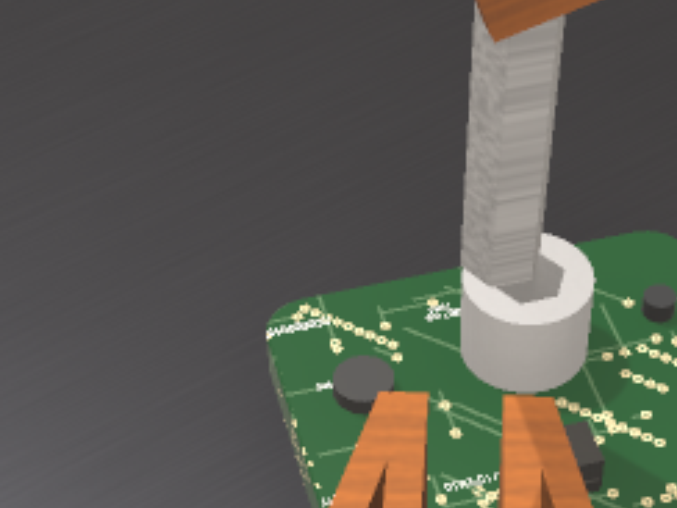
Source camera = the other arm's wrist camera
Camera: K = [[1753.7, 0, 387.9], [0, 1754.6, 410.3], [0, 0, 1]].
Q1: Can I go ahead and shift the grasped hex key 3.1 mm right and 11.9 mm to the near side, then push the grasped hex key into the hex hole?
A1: No. That move goes the wrong way. Swing the grasped hex key's top 3° to the far side, pivoting on its tip. Move the grasped hex key 3.1 mm right and 11.9 mm to the far side. Then push it straight in.
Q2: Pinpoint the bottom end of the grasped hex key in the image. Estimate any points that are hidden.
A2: (500, 261)
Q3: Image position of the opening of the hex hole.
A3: (528, 277)
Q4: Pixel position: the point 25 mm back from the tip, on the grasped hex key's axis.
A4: (515, 77)
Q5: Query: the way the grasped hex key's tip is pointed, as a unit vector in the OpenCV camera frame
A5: [0.00, 0.61, 0.79]
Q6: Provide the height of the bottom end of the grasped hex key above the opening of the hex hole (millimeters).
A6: 13.8 mm
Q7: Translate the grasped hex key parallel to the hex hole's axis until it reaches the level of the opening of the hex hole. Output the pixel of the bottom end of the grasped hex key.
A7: (495, 351)
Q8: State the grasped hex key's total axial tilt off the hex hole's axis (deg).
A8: 3°
